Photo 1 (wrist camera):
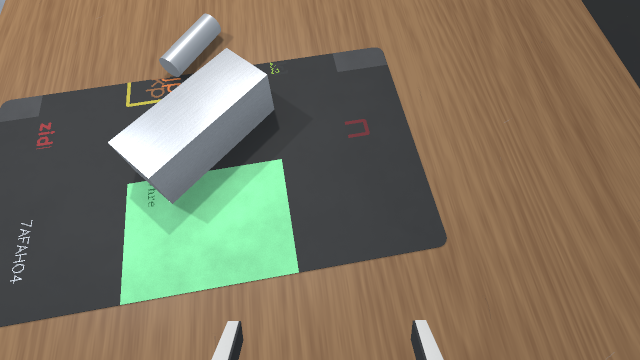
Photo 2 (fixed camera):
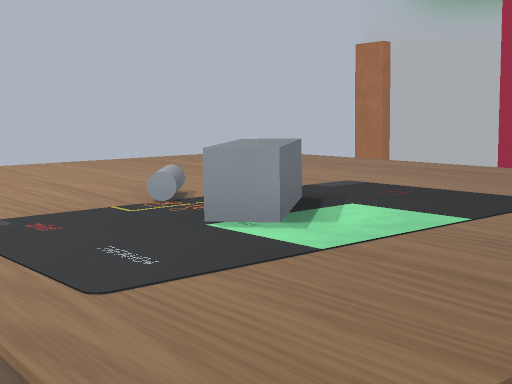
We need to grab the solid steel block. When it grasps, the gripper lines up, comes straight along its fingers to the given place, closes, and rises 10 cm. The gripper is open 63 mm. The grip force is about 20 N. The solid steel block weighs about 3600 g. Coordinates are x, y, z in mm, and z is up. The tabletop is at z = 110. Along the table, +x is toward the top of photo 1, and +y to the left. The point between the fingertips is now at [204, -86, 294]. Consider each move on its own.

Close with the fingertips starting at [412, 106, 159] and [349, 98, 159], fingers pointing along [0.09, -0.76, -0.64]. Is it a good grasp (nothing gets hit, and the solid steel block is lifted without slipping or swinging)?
No

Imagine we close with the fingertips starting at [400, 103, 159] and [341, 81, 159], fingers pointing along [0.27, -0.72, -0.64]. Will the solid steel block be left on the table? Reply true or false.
true

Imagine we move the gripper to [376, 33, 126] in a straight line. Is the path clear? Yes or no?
No

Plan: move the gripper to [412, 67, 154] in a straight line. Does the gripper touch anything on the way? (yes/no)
yes
